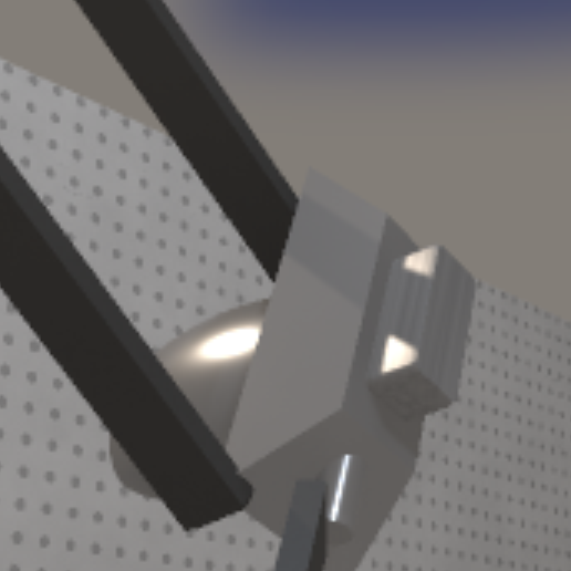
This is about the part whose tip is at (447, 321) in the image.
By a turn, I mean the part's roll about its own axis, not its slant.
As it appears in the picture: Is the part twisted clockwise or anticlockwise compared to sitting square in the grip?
Anticlockwise
